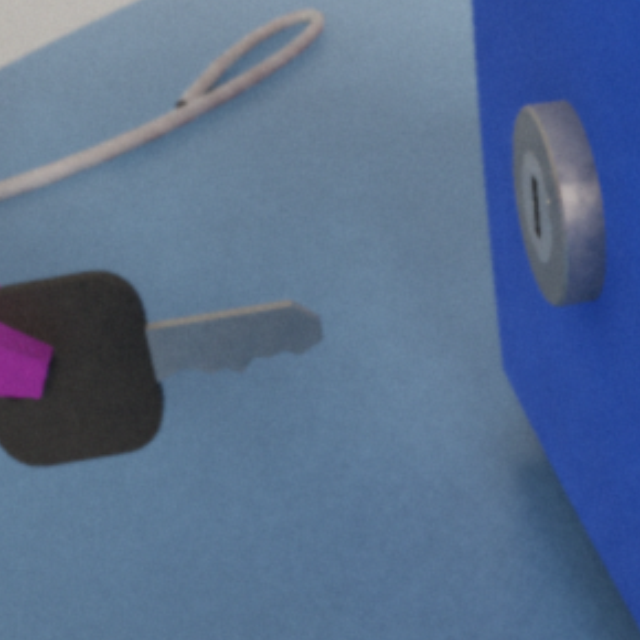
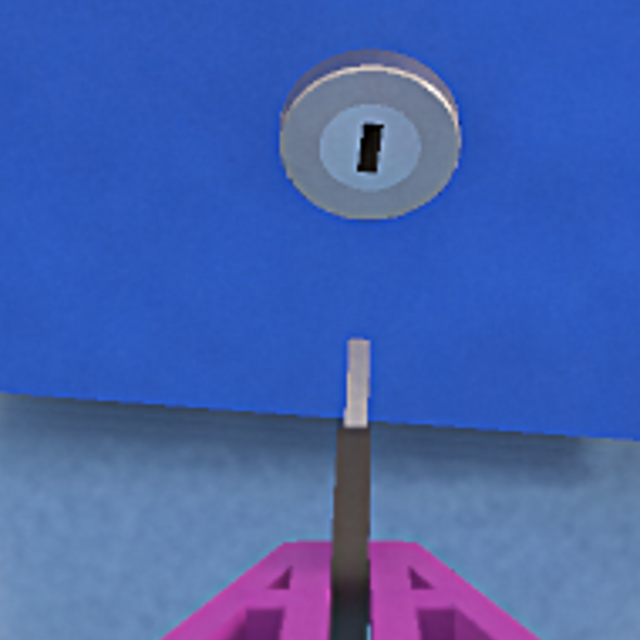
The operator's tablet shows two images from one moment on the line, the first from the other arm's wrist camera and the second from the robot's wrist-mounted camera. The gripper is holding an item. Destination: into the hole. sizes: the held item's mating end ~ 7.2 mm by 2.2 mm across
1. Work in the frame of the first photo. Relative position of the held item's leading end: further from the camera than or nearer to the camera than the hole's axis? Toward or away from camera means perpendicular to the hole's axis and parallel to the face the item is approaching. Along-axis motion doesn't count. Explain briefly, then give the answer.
The first photo: tip at (321, 327), hole at (536, 207)
The second photo: tip at (359, 346), hole at (369, 148)
Let g be the gap along the axis, d the offset away from the first photo's camera, and s the offset downward in the first photo
s ≈ 9.4 mm
In the first photo it looks 27.4 mm out along the axis: 0.98 g + 0.21 d - 0.01 s = 27.4
In the second photo it looks -1.8 mm across the axis (right is positive): -0.96 d + 0.29 s = -1.8
Solving: g = 27.0 mm, d = 4.7 mm
Answer: Further

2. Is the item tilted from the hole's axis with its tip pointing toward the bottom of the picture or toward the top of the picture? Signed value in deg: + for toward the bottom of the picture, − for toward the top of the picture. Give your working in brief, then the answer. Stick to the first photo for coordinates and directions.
Tip at (321, 327)
30 mm back along its center line: (77, 368)
If it were straight, that would be at (77, 373)
The difference has a component of 4.1 px toward the top of the picture
At about 8.76 px/mm, that's 4.1 / 8.76 = 0.5 mm
Its back end leans asin(0.5 / 30) = 1° that way, so its tip points toward the bottom of the picture
Answer: 1

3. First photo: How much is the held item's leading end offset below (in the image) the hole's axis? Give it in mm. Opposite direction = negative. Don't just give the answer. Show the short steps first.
Tip at (321, 327), hole at (536, 207)
Gap along the axis ≈ 27.1 mm
Pushed straight in, it lands at (541, 286)
Its miss has a component of 78.7 px toward the bottom of the picture
Scale that way ≈ 8.42 px/mm
Offset = 78.7 / 8.42 = 9.3 mm
Answer: 9.3
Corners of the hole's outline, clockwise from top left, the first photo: (531, 173), (537, 180), (541, 241), (535, 233)
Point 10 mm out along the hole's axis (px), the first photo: (453, 221)
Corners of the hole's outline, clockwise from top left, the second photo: (363, 122), (383, 124), (376, 173), (356, 171)
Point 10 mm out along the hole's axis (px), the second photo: (371, 191)
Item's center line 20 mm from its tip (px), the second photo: (355, 473)
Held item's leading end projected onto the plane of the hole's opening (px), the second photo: (358, 212)

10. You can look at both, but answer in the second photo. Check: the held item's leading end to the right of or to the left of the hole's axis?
Left

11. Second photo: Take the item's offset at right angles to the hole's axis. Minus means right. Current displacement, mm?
1.7 mm
